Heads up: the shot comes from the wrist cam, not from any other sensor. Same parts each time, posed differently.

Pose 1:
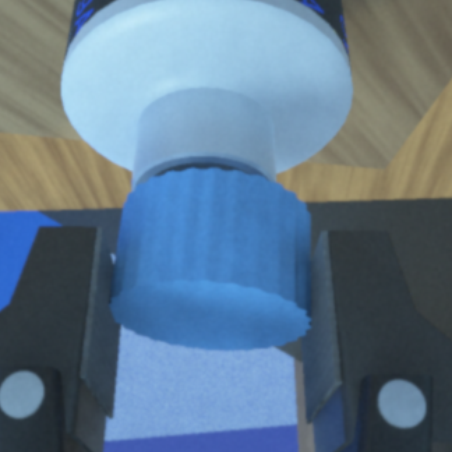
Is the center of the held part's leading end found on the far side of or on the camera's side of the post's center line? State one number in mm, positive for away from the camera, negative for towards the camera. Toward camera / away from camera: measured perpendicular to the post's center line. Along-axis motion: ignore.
0
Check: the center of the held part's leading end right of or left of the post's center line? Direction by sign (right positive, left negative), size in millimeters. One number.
2
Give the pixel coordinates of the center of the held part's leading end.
(215, 219)
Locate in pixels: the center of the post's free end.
(203, 195)
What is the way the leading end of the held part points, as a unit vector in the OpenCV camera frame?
[0.09, -0.86, 0.49]

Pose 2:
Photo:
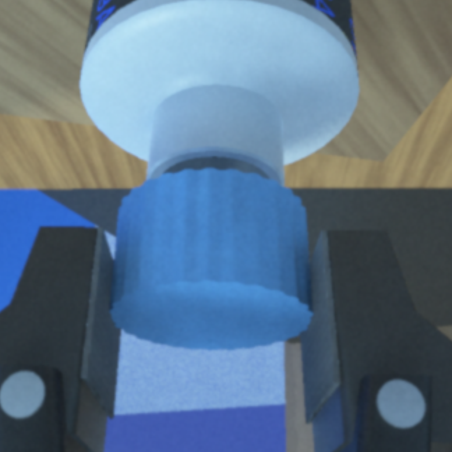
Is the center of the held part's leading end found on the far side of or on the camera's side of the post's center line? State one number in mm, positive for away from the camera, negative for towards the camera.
-4
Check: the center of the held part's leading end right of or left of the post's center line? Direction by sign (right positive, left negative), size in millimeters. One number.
0
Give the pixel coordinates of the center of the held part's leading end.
(211, 218)
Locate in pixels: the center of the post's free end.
(215, 186)
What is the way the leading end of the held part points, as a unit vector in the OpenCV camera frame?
[0.03, -0.87, 0.50]

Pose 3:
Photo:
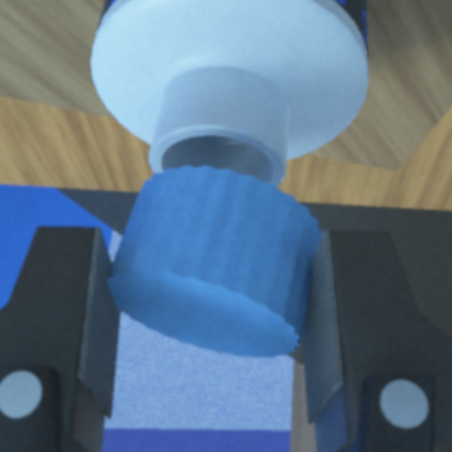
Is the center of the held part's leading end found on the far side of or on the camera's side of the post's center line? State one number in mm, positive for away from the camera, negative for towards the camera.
-3
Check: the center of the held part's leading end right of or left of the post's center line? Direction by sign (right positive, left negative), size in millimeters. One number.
3
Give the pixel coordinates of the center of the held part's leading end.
(228, 220)
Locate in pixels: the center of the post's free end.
(216, 169)
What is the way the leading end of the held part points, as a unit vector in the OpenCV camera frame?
[0.28, -0.84, 0.47]

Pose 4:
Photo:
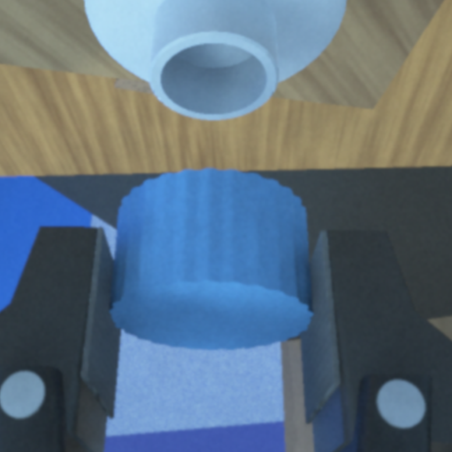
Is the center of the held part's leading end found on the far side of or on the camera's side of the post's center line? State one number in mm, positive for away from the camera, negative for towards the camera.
0
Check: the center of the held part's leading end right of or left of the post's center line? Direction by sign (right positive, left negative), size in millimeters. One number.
0
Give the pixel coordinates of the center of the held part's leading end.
(211, 218)
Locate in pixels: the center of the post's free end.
(213, 81)
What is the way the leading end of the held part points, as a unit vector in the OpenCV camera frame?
[0.03, -0.87, 0.50]

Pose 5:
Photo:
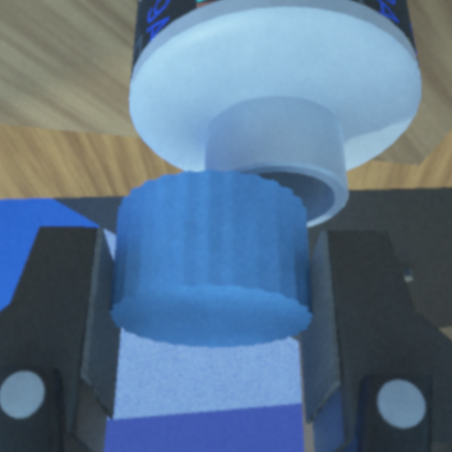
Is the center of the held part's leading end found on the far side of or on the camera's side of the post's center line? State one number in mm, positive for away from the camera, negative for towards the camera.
-3
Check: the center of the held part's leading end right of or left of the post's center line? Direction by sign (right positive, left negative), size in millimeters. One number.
-9
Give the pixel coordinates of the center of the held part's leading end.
(211, 217)
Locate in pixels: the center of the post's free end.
(275, 202)
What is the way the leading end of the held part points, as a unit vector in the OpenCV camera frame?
[0.03, -0.88, 0.47]

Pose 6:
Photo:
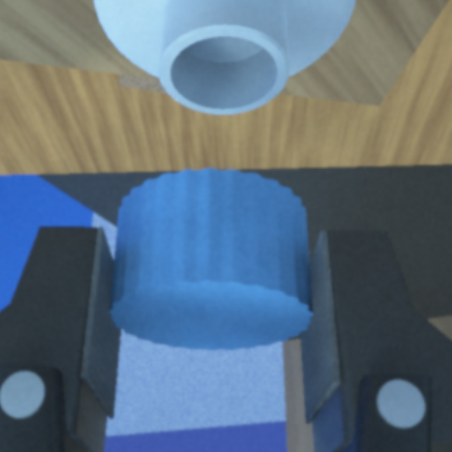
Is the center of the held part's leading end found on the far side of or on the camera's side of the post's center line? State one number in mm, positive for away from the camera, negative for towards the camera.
1
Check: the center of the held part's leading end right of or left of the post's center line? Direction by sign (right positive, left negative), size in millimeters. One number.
-2
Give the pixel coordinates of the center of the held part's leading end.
(211, 218)
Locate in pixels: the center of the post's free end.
(223, 75)
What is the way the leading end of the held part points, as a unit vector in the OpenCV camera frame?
[0.03, -0.87, 0.50]

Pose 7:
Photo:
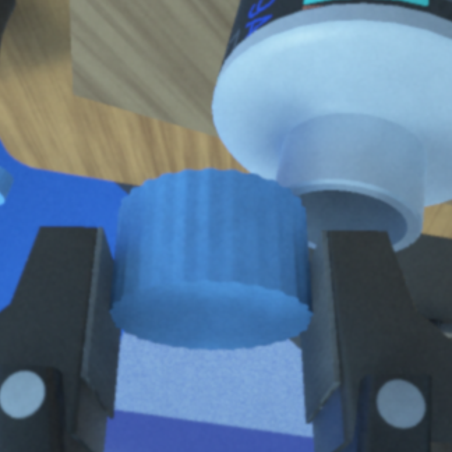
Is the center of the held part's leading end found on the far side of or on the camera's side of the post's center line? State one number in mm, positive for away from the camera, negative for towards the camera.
-1
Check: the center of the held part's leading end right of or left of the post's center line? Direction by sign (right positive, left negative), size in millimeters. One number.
-19
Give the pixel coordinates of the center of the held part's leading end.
(211, 218)
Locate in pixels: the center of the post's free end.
(343, 223)
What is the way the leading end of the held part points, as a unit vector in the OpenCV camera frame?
[0.03, -0.87, 0.50]
